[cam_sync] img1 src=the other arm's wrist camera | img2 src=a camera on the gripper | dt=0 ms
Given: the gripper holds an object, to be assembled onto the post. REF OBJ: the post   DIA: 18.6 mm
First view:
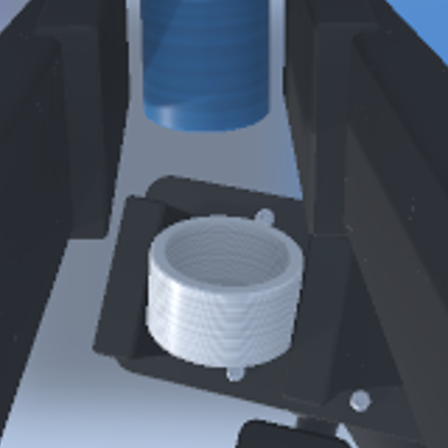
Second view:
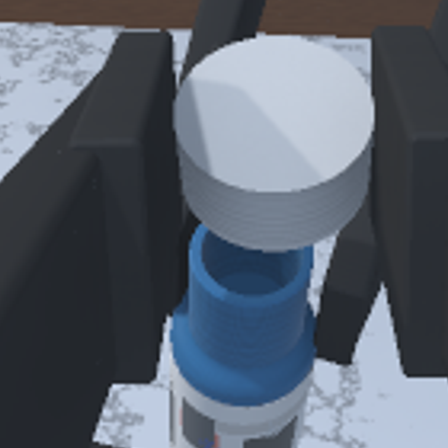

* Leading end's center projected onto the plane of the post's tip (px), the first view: (225, 101)
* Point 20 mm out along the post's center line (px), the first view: (208, 233)
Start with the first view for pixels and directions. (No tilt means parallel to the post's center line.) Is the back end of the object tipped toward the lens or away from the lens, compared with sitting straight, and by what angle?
Away from the lens, 2°
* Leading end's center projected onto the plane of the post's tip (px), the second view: (263, 277)
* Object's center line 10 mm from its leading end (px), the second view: (274, 124)
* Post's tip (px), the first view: (206, 110)
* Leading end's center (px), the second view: (275, 173)
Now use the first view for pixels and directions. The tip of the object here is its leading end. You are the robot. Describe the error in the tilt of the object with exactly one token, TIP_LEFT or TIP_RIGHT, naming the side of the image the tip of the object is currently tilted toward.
TIP_RIGHT
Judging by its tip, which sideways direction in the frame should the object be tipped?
Left
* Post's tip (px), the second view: (252, 251)
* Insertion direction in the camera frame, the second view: [-0.08, 0.61, 0.79]
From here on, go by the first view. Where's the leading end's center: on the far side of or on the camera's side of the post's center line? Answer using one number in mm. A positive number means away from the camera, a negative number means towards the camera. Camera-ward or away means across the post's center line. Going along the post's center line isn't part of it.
4
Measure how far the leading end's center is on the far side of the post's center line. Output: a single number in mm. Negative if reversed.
4
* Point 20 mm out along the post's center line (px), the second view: (259, 169)
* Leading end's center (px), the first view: (227, 252)
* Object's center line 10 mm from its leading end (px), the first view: (223, 306)
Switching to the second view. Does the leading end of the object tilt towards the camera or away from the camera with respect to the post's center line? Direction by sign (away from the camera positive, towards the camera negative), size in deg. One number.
1
